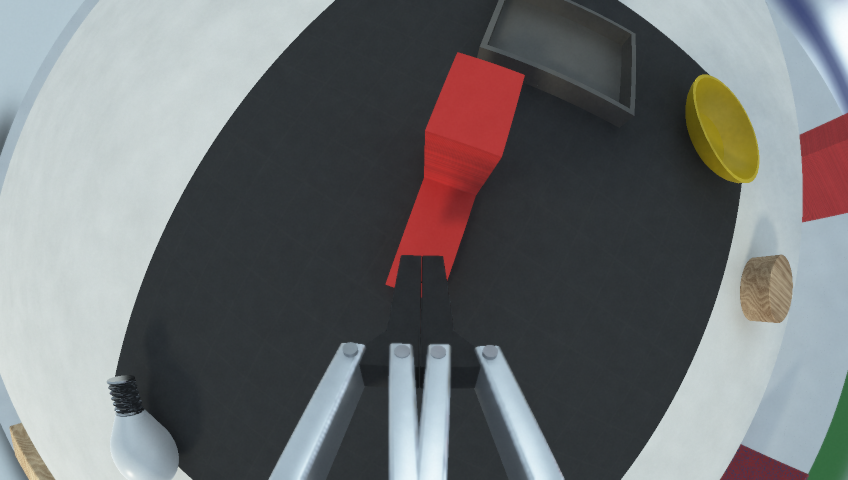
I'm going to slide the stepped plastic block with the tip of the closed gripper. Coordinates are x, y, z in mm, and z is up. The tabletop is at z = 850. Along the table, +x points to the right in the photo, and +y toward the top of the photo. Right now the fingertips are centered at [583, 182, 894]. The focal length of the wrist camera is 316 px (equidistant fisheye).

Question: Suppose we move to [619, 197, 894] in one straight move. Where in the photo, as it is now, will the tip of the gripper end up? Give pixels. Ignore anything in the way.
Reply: [503, 232]

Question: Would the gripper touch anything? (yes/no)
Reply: no
